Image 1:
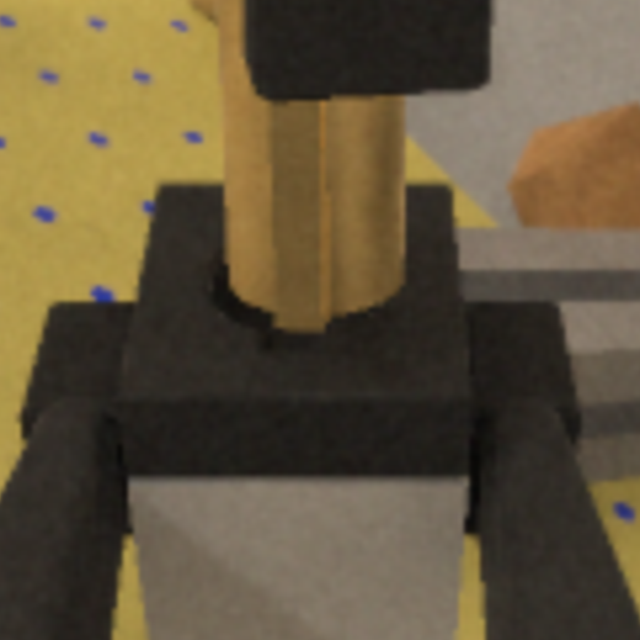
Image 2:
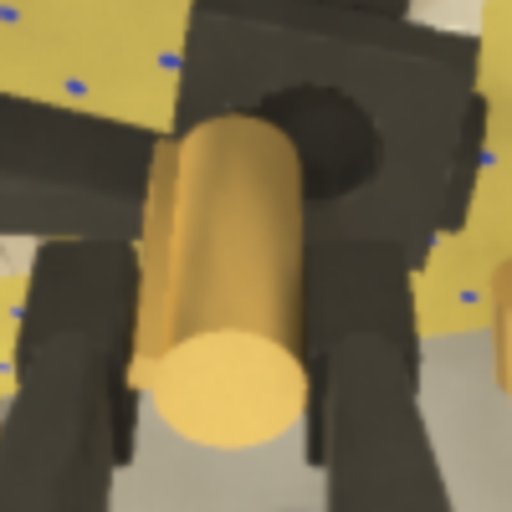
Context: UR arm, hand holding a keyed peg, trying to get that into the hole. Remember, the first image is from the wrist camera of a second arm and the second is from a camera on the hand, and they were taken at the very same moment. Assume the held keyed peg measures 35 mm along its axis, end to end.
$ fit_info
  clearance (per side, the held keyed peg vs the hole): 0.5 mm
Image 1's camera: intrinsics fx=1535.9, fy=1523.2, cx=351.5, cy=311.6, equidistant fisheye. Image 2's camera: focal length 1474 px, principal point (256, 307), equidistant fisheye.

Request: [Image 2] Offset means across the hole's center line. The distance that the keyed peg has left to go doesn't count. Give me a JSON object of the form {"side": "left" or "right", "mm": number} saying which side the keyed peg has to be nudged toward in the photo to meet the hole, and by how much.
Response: {"side": "right", "mm": 6.9}
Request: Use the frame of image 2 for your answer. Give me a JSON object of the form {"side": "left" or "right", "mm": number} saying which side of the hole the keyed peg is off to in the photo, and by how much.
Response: {"side": "left", "mm": 6.9}
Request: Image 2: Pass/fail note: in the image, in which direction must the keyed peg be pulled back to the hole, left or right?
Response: Right
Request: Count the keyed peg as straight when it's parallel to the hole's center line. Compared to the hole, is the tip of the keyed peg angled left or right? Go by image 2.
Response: Left.
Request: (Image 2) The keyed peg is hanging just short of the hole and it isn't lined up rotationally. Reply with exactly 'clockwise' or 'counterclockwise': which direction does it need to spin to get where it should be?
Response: counterclockwise
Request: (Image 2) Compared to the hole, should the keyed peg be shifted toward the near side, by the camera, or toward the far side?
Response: Toward the near side, 2.1 mm.
